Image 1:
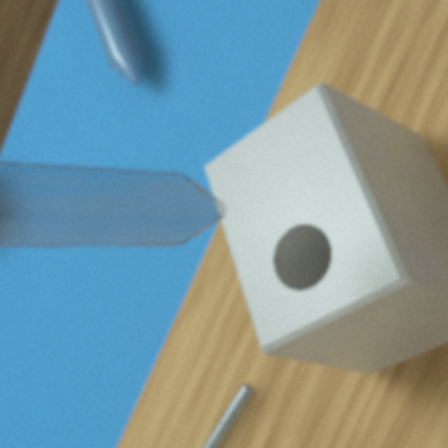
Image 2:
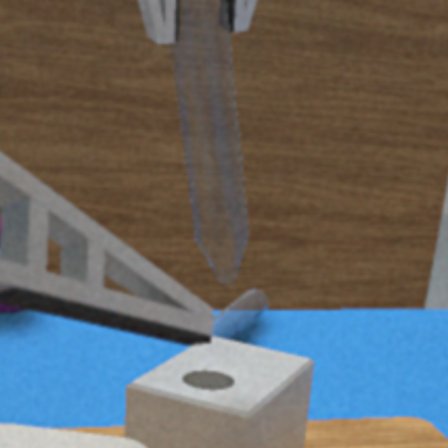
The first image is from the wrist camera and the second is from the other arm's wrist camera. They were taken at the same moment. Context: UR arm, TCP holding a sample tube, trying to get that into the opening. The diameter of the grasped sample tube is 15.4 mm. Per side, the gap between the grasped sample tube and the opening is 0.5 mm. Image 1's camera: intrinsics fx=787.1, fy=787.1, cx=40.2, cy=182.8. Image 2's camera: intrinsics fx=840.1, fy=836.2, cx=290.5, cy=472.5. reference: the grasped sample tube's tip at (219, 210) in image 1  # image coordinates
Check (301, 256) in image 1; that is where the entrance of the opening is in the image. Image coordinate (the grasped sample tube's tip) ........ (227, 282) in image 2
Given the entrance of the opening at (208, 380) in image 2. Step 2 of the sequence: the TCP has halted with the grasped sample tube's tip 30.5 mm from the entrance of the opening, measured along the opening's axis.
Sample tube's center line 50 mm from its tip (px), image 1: (30, 204)
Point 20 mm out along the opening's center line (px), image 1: (248, 240)
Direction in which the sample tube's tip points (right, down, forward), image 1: [0.82, 0.04, 0.57]
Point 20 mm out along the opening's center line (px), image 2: (212, 318)
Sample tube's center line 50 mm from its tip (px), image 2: (206, 101)
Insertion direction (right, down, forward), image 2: [-0.10, 0.88, 0.46]
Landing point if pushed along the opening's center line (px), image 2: (220, 377)
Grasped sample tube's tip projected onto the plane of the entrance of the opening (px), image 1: (303, 237)
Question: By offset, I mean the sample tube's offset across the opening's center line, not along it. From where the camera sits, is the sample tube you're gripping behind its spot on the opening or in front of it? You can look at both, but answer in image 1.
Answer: Behind
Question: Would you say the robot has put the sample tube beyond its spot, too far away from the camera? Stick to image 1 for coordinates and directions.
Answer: Yes
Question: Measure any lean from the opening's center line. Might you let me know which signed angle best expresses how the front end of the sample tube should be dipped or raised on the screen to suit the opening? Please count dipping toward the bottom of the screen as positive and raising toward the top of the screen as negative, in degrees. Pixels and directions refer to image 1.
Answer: +12°
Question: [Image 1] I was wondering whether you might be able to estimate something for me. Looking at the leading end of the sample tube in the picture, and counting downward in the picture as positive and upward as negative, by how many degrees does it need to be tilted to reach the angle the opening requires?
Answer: +12°
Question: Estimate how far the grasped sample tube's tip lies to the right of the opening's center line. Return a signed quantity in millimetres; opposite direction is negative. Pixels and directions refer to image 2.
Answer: 4
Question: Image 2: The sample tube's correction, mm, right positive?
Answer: -4 mm
